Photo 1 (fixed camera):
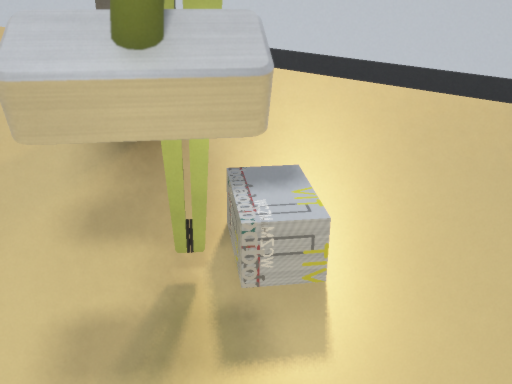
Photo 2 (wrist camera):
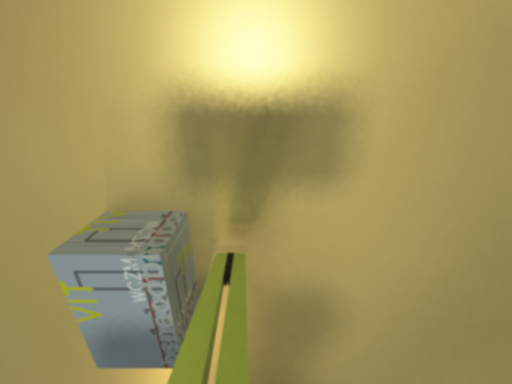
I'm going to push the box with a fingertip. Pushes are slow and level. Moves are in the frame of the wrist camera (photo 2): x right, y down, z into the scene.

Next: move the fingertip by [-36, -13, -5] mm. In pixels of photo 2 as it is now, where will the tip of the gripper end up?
[153, 233]

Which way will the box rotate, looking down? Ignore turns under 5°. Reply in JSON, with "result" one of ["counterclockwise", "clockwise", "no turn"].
{"result": "counterclockwise"}

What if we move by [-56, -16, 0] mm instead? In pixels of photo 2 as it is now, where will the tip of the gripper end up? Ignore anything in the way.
[119, 225]

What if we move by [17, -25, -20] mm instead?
[267, 211]

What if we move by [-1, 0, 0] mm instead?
[228, 257]
